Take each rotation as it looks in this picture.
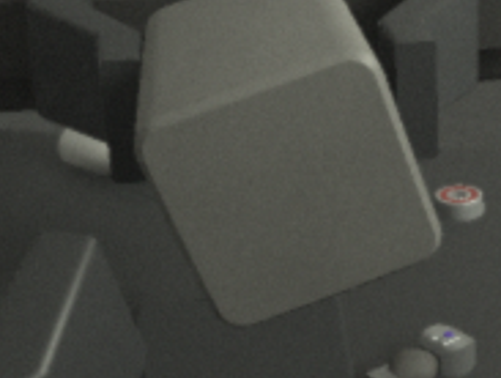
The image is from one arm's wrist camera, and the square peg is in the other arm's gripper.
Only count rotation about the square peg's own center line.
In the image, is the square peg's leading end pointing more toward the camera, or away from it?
Toward
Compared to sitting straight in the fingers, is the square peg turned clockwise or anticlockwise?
Anticlockwise
